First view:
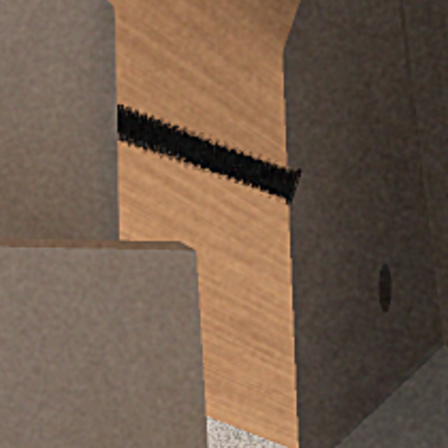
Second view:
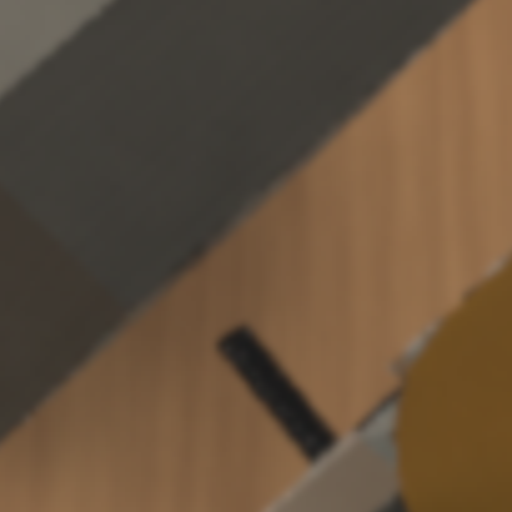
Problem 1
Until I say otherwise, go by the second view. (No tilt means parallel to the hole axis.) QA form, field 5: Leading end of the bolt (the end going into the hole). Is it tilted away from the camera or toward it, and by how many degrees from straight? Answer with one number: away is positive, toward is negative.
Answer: -17°
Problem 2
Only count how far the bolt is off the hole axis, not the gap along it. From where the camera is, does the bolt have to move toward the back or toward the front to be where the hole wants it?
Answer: front
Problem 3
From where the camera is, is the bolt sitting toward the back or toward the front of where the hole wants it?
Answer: back
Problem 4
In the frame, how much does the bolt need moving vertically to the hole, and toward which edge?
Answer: 4.0 mm, toward the top edge
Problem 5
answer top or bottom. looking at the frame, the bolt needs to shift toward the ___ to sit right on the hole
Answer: top
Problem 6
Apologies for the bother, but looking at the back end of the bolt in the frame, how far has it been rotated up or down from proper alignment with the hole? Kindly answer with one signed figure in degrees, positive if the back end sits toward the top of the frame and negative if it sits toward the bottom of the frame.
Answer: -7°
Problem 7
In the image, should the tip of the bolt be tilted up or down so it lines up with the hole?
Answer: down
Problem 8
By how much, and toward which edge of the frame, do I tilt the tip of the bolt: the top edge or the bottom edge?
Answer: 7° toward the bottom edge
